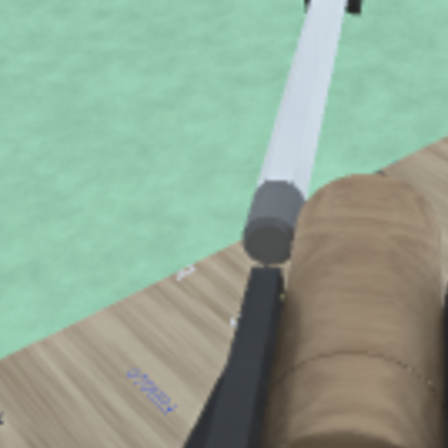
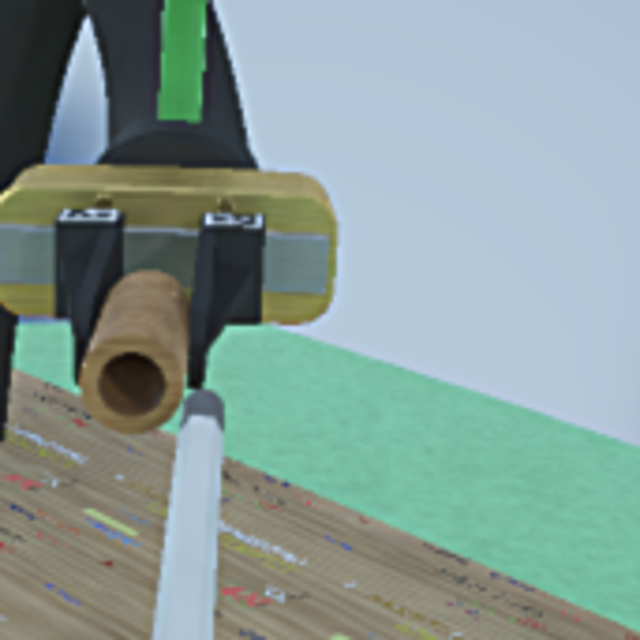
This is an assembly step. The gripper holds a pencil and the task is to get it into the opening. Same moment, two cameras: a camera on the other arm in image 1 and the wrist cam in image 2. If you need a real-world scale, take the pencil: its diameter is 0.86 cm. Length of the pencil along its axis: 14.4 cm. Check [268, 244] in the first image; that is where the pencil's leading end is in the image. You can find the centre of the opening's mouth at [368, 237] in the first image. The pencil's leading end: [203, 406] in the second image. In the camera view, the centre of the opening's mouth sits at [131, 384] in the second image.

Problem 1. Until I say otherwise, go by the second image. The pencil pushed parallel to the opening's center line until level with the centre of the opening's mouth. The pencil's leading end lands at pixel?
[203, 404]
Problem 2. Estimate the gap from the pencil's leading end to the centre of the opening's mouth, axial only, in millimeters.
1.5
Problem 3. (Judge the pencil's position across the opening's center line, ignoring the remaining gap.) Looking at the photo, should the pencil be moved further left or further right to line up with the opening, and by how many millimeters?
Further left, 15.1 mm
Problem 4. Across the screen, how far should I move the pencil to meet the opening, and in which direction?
15.1 mm to the left
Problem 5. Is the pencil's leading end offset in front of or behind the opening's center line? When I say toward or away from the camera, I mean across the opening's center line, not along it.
behind
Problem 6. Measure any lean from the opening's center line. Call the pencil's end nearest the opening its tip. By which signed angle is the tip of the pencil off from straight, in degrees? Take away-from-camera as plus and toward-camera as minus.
-2.6°
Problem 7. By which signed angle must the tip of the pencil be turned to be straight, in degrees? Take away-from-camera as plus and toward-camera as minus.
+2.6°
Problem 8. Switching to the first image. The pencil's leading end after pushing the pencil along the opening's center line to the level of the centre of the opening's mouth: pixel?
[267, 249]
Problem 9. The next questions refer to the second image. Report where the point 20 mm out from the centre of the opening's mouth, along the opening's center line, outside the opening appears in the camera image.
[123, 417]
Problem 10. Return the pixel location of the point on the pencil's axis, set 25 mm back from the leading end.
[199, 455]
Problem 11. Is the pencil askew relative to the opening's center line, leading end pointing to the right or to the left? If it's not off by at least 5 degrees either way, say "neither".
neither
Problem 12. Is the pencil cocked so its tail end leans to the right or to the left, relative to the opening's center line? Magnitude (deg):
0.1 degrees left
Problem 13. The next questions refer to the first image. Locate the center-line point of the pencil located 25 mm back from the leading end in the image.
[286, 172]
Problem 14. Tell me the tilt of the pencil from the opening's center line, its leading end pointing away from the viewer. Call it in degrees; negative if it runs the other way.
-2.5
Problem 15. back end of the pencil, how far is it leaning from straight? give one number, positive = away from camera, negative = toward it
+2.5°
